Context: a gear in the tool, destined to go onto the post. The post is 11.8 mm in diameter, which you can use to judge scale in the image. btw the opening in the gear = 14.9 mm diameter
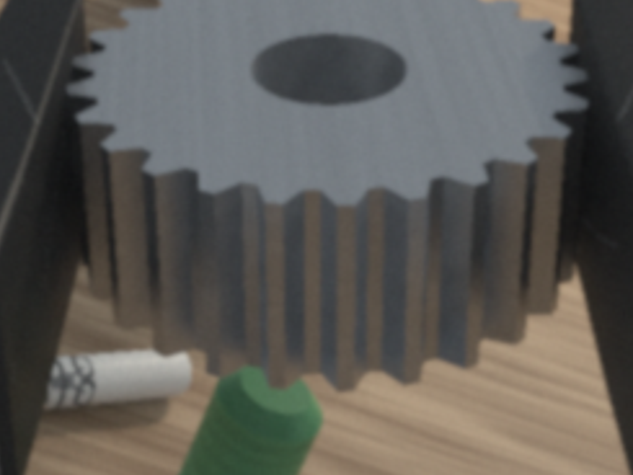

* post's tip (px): (276, 387)
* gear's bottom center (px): (328, 236)
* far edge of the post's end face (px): (285, 368)
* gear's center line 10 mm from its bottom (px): (328, 149)
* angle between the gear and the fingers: 90 degrees
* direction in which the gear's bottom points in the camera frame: [0.00, 0.90, 0.45]
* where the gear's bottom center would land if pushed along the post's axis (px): (267, 375)
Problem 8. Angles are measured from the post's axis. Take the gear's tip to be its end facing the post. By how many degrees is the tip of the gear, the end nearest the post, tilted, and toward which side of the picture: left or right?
20° to the right
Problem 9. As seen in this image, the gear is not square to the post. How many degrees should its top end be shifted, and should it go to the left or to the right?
20 degrees, to the right
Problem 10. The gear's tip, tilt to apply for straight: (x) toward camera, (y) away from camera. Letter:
x
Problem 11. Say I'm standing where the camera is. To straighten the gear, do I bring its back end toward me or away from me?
Away
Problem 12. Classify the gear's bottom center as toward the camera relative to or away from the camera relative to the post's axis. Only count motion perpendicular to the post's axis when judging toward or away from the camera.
away
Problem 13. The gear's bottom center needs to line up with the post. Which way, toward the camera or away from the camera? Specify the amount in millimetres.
toward, 1.4 mm
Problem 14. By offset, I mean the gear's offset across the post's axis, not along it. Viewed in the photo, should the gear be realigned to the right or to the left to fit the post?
Right
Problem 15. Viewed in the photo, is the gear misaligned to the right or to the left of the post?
Left
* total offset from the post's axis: 1.9 mm
